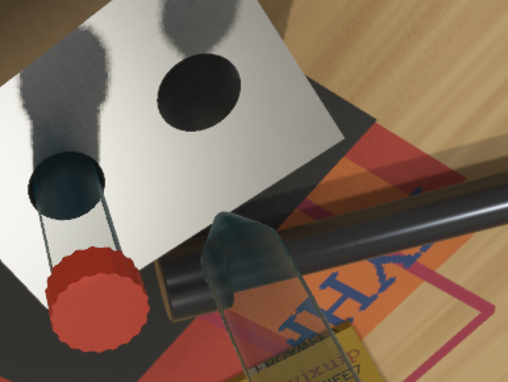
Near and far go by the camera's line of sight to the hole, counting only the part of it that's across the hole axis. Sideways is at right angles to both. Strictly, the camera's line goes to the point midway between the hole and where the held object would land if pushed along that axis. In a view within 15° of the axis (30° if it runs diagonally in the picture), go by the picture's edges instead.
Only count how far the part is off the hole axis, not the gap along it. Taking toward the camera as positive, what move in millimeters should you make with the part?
5.7 mm

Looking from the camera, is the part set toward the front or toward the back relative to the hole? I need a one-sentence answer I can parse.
It is set toward the back.

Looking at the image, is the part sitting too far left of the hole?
Yes
